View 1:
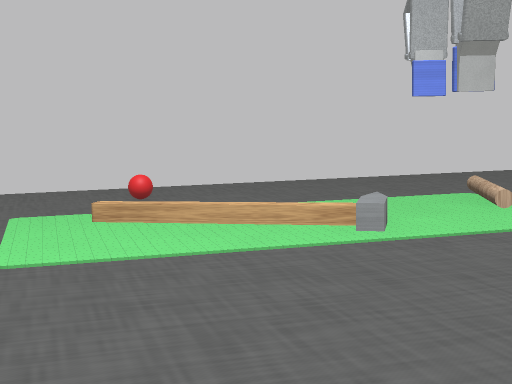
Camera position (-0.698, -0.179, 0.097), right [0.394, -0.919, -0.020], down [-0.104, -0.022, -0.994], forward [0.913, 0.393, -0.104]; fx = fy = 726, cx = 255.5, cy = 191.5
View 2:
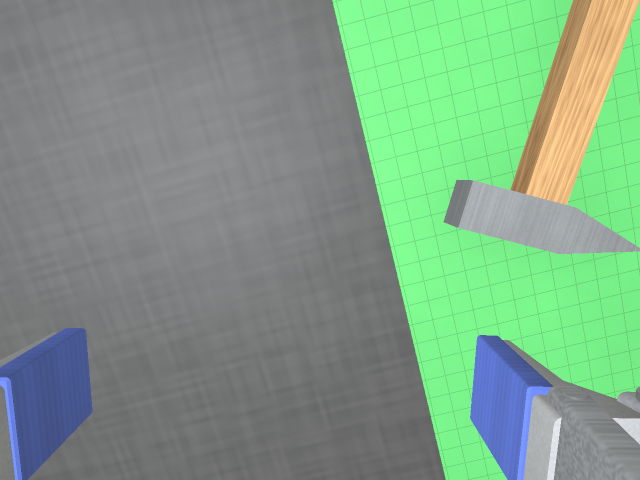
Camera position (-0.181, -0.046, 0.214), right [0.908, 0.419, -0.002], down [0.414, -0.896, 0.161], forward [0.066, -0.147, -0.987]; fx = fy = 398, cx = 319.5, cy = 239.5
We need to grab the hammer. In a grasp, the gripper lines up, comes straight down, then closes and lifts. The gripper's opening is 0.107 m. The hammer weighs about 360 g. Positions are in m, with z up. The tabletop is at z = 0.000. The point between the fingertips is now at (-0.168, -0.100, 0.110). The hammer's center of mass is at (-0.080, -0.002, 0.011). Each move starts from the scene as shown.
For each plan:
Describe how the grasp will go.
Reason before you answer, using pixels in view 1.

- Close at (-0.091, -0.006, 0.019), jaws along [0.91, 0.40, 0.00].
Open fingertips: (342, 197) and (359, 212)
Their height above the table: 0.019 m
Way in: clear.
The fingers overlap it by 0.004 m from their tips.
They meet a corner or a slope.
That's too steep for friction to hold.
Answer: It slips out as the fingers close.

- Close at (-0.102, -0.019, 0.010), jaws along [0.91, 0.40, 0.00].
Open fingertips: (352, 209) and (371, 226)
Their height above the table: 0.010 m
Way in: clear.
The fingers overlap it by 0.014 m from their tips.
Width at the pads: 0.057 m
Once gripped, the pads press on it about 15° from head-on.
Weight: about 360 g
Center of mass: (348, 211), 0.013 m horizontally from the middle of where it's gripped
The pads can hold that.
Answer: It's held firmly, and lifts cleanly.

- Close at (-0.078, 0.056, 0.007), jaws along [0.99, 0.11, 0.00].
Open fingertips: (273, 221) and (302, 206)
Their height above the table: 0.007 m
Way in: clear.
The fingers overlap it by 0.010 m from their tips.
Width at the pads: 0.021 m
Once gripped, the pads press on it head-on.
Weight: about 360 g
Center of mass: (348, 211), 0.057 m horizontally from the middle of where it's gripped
The pads can hold that.
Answer: It's held firmly, and lifts cleanly.

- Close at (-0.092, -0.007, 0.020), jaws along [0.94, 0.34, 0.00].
Open fingertips: (356, 211) and (347, 196)
Their height above the table: 0.020 m
Way in: clear.
The fingers overlap it by 0.003 m from their tips.
They meet a corner or a slope.
That's too steep for friction to hold.
Answer: It slips out as the fingers close.

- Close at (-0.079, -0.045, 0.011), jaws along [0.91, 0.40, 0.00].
Open fingertips: (385, 205) and (411, 221)
Their height above the table: 0.011 m
Way in: a finger hits the hammer at (372, 192).
Answer: A finger hits the hammer on the way in.

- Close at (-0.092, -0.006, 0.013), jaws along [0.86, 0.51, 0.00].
Open fingertips: (335, 204) and (366, 219)
Their height above the table: 0.013 m
Way in: clear.
The fingers overlap it by 0.010 m from their tips.
Width at the pads: 0.061 m
Once gripped, the pads press on it about 10° from head-on.
Weight: about 360 g
Center of mass: (348, 211), 0.012 m horizontally from the middle of where it's gripped
The pads can hold that.
Answer: It's held firmly, and lifts cleanly.

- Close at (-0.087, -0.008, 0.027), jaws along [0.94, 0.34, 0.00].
Open fingertips: (358, 202) and (349, 189)
Their height above the table: 0.027 m
Way in: clear.
Between the pads: nothing. They close 0.003 m short of it.
Answer: The fingers miss it, and close on air.

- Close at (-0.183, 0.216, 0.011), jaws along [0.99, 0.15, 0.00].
Open fingertips: (42, 228) and (103, 210)
Their height above the table: 0.011 m
Way in: a finger hits the hammer at (93, 203).
Answer: A finger hits the hammer on the way in.
